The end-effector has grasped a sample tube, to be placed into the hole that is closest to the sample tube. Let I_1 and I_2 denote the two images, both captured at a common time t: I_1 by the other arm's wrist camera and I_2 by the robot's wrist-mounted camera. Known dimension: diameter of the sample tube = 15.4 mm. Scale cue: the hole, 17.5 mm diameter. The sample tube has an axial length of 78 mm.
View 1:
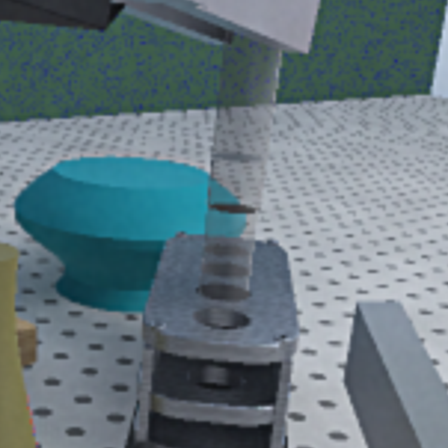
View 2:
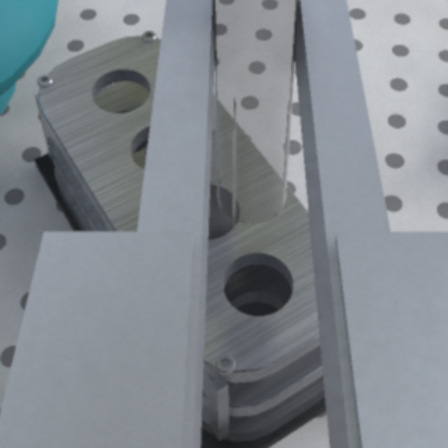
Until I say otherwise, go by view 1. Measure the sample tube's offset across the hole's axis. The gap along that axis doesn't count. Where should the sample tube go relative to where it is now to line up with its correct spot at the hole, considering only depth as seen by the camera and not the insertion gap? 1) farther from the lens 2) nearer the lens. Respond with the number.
2

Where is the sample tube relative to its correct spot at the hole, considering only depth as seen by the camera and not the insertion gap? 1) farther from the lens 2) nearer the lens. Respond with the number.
1

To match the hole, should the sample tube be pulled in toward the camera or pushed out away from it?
Pulled in
